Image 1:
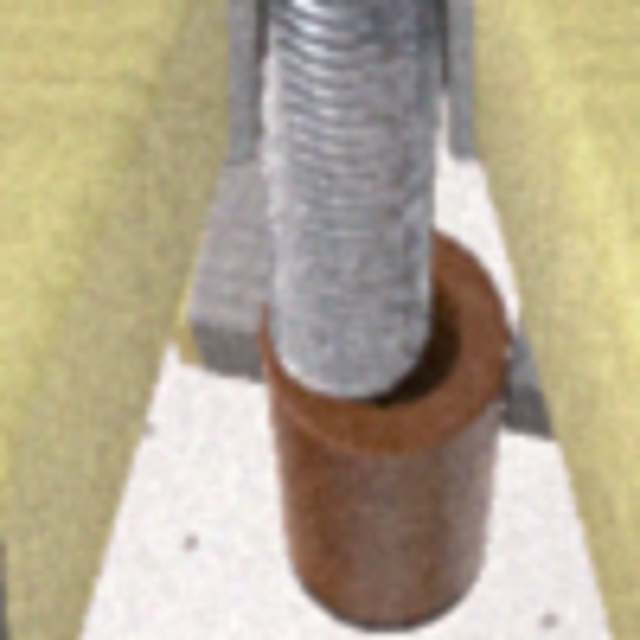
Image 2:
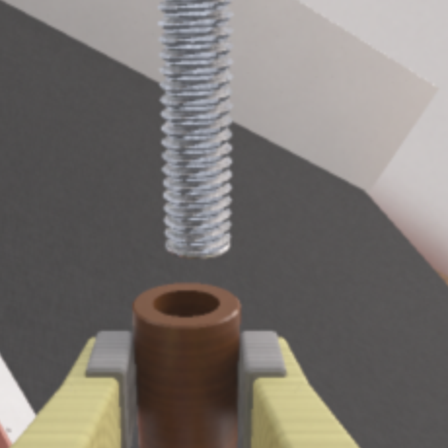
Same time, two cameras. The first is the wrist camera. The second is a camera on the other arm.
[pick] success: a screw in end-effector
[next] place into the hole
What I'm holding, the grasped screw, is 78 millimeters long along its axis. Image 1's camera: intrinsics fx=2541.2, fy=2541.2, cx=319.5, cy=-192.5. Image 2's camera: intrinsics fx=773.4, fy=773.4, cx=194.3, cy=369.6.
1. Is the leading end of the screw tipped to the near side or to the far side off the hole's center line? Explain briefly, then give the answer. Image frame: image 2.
Leading end at (197, 247)
30 mm back along its center line: (196, 74)
If it were straight, that would be at (197, 72)
The difference has a component of 1.7 px to the near side
At about 0.89 px/mm, that's 1.7 / 0.89 = 1.9 mm
Its tail end leans asin(1.9 / 30) = 4° that way, so its leading end points to the far side
Answer: Far side
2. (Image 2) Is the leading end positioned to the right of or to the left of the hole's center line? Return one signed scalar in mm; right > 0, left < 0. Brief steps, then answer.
Leading end at (197, 247), hole at (186, 303)
Gap along the axis ≈ 9.5 mm
Pushed straight in, it lands at (198, 295)
Its miss has a component of 11.9 px right
Scale that way ≈ 5.38 px/mm
Offset = 11.9 / 5.38 = 2.2 mm
Answer: +2.2
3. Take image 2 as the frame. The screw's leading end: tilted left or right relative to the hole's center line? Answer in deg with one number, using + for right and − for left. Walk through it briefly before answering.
Leading end at (197, 247)
30 mm back along its center line: (196, 74)
If it were straight, that would be at (197, 72)
The difference has a component of 1.1 px left
At about 6.16 px/mm, that's 1.1 / 6.16 = 0.2 mm
Its tail end leans asin(0.2 / 30) = 0° that way
Answer: 0
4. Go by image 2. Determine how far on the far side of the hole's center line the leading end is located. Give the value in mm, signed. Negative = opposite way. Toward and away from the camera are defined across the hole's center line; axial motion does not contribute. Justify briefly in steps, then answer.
Image 2: leading end at (197, 247), hole at (186, 303)
Image 1: leading end at (347, 326), hole at (385, 332)
Let g be the gap along the axis, d the offset away from image 2's camera, and s the offset to the right in image 2
s ≈ 2.2 mm
In image 2 it looks 10.1 mm out along the axis: 0.91 g + 0.4 d = 10.1
In image 1 it looks 0.4 mm out along the axis: 0.35 g - 0.92 d + 0.18 s = 0.4
Solving: g = 9.5 mm, d = 3.6 mm
Answer: +3.6
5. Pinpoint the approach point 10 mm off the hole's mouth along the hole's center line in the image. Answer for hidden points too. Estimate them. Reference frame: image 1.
(385, 284)
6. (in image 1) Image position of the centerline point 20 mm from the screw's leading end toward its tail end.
(348, 205)
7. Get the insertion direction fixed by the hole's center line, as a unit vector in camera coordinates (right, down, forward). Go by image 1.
[0.02, 0.53, 0.85]
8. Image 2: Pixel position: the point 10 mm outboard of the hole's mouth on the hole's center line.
(185, 251)
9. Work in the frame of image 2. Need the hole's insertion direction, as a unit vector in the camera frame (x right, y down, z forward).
[0.01, 0.88, 0.48]
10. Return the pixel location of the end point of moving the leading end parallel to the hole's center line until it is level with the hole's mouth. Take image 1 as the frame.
(348, 370)
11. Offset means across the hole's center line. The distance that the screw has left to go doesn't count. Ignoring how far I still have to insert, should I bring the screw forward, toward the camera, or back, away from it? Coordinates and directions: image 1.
I should bring it back.
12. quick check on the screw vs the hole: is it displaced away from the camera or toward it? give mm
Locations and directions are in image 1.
toward the camera, 3.1 mm
